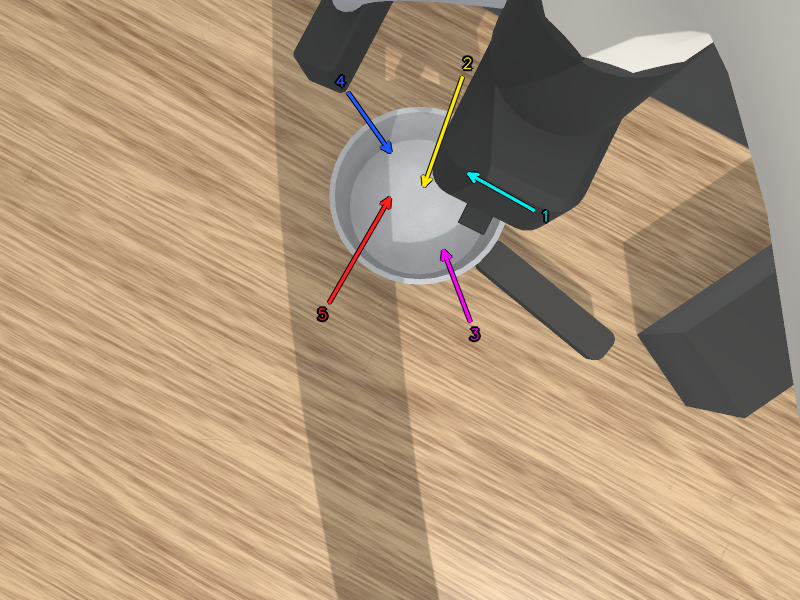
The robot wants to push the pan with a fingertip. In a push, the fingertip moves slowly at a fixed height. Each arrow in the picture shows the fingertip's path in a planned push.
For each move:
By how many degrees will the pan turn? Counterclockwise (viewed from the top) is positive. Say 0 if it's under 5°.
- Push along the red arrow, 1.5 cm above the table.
-28
